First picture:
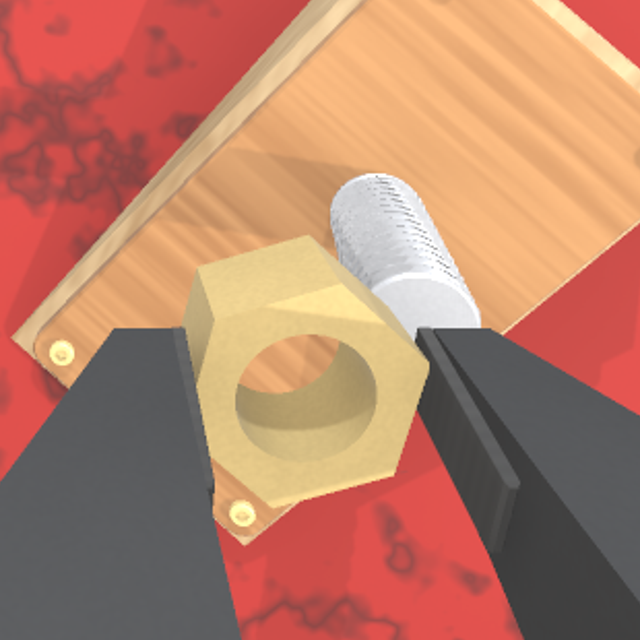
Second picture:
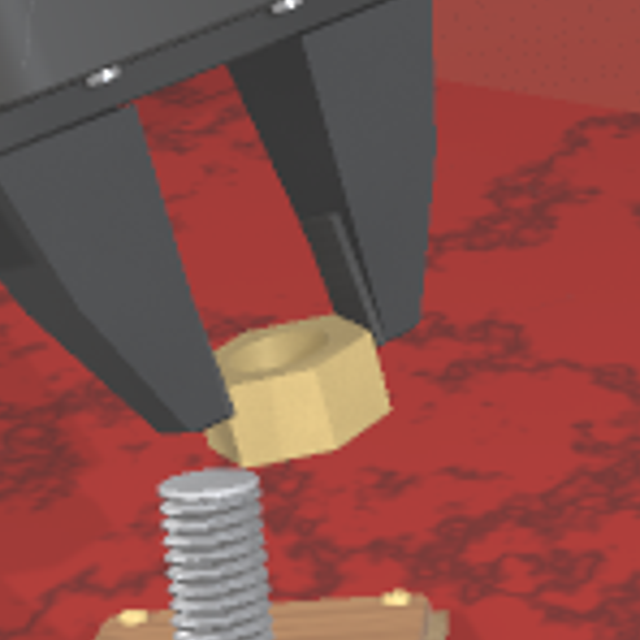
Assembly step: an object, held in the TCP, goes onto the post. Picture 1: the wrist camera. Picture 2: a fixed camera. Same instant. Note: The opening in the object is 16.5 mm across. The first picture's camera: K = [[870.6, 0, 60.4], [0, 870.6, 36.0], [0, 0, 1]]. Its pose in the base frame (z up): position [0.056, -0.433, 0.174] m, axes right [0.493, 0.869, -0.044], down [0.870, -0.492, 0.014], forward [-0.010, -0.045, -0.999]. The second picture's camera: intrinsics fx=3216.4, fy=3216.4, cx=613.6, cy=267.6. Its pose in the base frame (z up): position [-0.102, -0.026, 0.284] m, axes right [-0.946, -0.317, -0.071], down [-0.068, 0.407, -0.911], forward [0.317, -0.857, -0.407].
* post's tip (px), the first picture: (418, 328)
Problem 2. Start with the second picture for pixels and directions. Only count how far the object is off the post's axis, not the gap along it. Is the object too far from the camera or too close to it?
Too far from the camera, by 10.4 mm.
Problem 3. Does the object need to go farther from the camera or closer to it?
Closer to the camera, by 10.4 mm.
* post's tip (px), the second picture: (208, 480)
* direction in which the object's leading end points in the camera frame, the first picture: [0.00, -0.19, 0.98]
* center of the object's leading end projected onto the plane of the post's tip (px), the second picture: (302, 455)
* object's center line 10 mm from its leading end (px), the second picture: (284, 371)
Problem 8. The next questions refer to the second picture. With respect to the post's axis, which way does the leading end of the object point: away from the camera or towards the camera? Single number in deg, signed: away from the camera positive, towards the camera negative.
6
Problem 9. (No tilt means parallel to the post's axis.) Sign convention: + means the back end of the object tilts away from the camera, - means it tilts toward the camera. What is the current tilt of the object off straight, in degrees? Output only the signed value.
-6
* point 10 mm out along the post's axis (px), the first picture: (434, 371)
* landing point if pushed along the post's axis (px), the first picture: (276, 320)
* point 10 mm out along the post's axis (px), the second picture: (202, 417)
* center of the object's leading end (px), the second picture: (300, 429)
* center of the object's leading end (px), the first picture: (277, 336)
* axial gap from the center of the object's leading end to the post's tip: 4.2 mm
